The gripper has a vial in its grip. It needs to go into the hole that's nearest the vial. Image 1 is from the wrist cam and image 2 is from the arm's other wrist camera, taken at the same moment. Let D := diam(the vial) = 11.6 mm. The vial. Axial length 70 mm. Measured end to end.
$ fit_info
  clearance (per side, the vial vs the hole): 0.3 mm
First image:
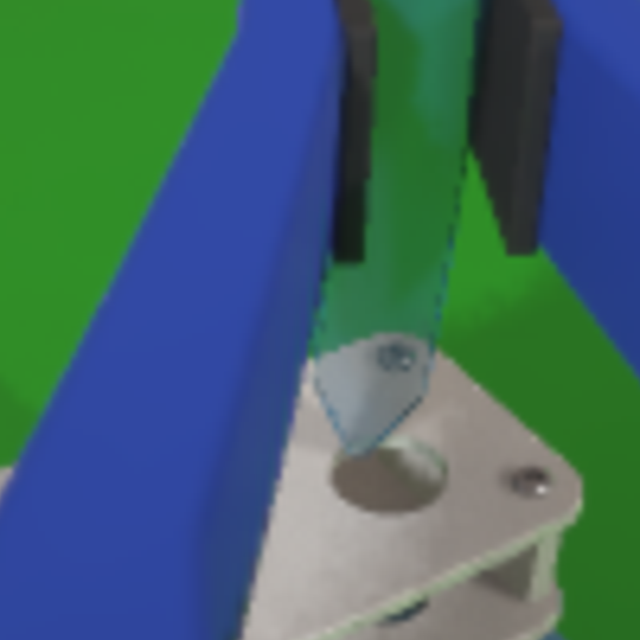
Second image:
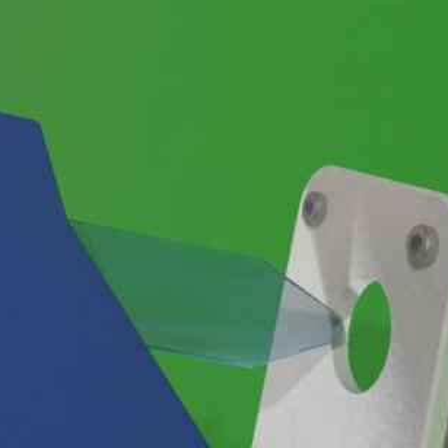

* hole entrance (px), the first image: (388, 473)
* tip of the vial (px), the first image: (358, 448)
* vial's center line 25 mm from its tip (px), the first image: (386, 273)
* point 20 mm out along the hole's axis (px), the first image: (402, 324)
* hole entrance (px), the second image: (360, 333)
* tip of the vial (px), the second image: (336, 328)
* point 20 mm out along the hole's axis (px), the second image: (182, 294)
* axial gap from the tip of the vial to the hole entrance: 0 mm
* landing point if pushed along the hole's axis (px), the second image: (339, 328)
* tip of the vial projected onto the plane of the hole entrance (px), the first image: (358, 450)
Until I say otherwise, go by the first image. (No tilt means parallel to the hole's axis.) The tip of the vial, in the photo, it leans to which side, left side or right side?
left
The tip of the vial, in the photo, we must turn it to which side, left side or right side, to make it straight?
right
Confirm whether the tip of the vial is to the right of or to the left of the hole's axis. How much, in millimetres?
3 mm left
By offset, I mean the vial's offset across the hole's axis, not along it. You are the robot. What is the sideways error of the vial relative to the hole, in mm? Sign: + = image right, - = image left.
-3 mm
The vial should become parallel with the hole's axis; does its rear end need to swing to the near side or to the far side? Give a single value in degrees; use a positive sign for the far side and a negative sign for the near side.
5
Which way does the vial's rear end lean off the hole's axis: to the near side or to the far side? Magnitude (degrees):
5° to the near side
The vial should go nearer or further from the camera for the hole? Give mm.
Nearer, 3 mm.
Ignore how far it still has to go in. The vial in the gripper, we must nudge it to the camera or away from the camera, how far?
To the camera, 3 mm.
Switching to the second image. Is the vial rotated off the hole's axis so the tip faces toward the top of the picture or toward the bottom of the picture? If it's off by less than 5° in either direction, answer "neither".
neither
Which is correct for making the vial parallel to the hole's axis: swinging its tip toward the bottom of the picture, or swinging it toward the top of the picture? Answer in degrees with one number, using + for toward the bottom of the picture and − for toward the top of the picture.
1
